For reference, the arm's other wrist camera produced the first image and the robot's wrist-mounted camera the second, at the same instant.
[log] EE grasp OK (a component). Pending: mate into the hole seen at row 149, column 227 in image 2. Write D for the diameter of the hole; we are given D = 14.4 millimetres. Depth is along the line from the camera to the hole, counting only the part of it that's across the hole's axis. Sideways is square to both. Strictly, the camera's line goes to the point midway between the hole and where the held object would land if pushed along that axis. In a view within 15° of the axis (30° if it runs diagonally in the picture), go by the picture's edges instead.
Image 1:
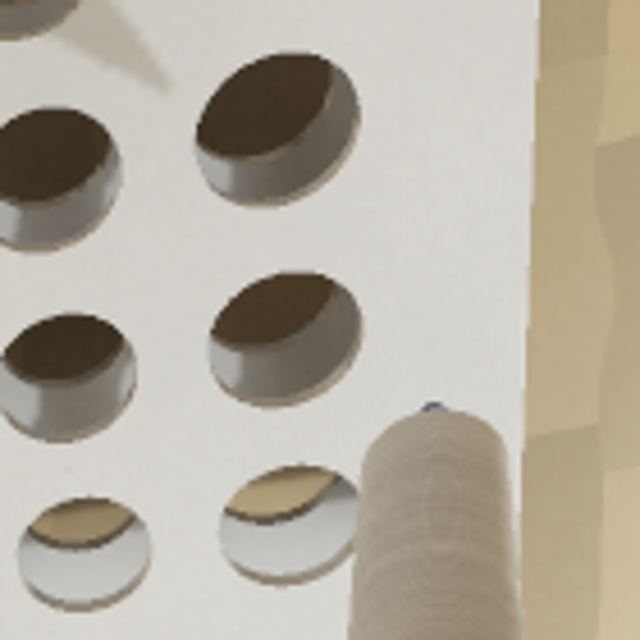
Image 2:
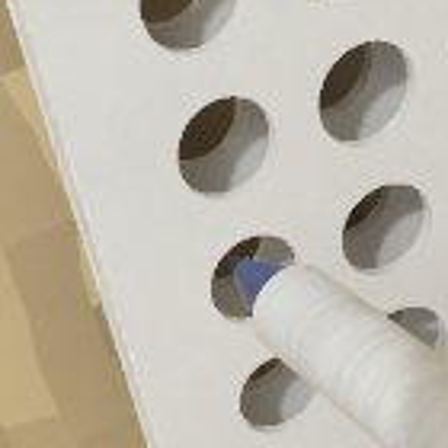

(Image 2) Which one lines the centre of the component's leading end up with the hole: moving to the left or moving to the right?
right
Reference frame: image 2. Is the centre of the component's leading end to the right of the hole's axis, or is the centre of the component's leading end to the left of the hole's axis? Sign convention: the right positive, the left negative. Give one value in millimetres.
-8
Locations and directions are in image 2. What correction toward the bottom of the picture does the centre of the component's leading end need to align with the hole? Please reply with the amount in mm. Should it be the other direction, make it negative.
-5
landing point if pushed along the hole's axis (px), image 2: (172, 187)
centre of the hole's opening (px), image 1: (284, 341)
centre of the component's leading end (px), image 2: (230, 259)
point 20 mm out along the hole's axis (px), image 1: (311, 419)
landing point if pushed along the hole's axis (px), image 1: (381, 302)
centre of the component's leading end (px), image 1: (433, 406)
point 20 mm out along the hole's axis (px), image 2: (275, 199)
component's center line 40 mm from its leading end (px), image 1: (433, 608)
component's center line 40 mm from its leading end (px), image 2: (420, 408)
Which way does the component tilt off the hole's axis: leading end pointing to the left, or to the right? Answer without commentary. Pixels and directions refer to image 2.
left
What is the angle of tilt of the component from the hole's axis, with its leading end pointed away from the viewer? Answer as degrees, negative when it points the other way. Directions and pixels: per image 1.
6
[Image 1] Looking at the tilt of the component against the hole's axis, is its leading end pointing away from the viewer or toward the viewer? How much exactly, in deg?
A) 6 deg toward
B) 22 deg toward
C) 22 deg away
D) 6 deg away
D
